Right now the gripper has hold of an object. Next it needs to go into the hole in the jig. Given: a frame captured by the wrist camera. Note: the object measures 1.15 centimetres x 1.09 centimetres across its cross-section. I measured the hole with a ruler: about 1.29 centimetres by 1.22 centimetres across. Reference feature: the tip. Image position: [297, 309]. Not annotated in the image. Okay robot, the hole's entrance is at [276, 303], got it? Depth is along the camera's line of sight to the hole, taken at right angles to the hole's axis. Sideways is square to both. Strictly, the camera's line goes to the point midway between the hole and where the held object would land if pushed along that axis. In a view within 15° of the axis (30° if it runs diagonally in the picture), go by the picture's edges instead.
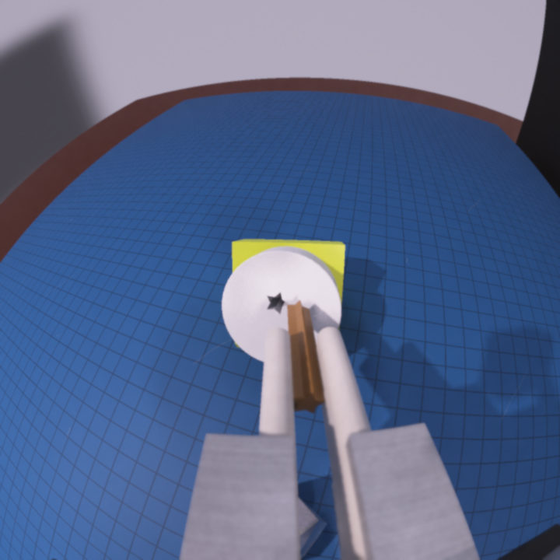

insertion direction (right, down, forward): [0.15, -0.21, 0.97]
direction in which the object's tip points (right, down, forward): [0.00, -0.39, 0.92]
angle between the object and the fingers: 0°
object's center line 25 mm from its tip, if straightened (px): [292, 328]
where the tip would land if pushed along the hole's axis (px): [298, 304]

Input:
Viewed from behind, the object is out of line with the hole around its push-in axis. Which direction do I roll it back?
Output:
Clockwise

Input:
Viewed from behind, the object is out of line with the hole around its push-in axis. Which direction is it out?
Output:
Counterclockwise

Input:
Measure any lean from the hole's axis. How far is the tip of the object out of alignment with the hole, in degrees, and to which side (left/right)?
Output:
12 degrees, left

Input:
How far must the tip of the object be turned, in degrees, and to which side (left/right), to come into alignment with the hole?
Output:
12 degrees, right

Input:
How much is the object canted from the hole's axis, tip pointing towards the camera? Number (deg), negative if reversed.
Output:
7

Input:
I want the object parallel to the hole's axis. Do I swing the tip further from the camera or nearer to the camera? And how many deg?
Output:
7° further
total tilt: 14°
